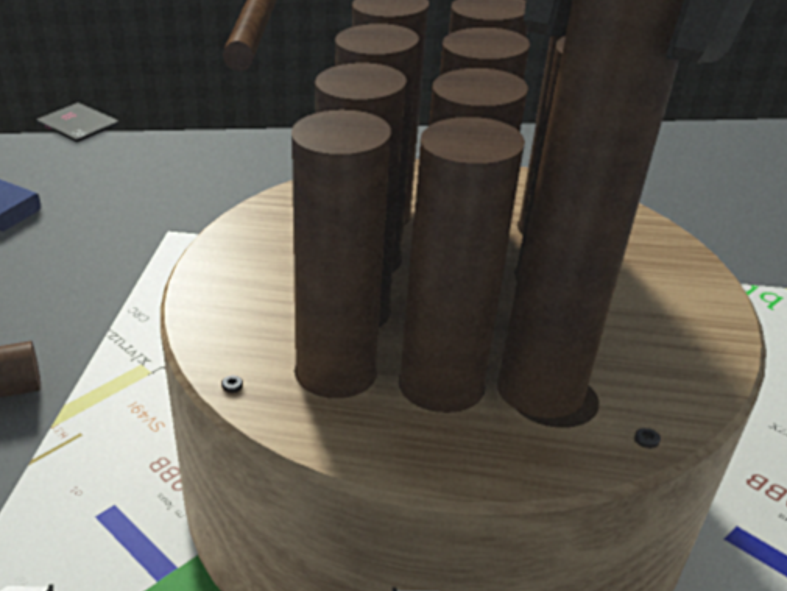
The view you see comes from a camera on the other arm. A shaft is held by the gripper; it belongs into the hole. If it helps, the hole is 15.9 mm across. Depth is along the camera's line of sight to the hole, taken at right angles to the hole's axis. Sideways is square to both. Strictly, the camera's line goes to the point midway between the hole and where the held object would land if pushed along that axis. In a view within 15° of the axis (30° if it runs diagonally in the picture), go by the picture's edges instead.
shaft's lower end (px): (540, 390)
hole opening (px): (553, 397)
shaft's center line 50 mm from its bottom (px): (602, 128)
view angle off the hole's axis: 50 deg
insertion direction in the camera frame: [0.05, 0.75, 0.65]
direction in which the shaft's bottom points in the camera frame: [0.03, 0.77, 0.63]
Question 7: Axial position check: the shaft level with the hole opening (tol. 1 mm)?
yes
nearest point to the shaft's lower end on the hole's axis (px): (553, 396)
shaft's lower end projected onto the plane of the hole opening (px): (539, 391)
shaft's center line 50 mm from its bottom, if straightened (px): (597, 133)
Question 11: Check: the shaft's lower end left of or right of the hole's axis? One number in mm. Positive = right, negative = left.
-2.5
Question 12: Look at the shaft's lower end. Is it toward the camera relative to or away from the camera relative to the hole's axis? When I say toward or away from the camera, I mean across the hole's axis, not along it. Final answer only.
away
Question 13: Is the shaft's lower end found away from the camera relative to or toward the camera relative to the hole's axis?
away
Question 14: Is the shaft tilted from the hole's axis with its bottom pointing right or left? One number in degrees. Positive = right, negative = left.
-1
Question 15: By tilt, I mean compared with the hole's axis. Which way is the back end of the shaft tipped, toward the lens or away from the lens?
Away from the lens
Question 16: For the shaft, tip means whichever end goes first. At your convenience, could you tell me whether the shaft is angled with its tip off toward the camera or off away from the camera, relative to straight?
Toward
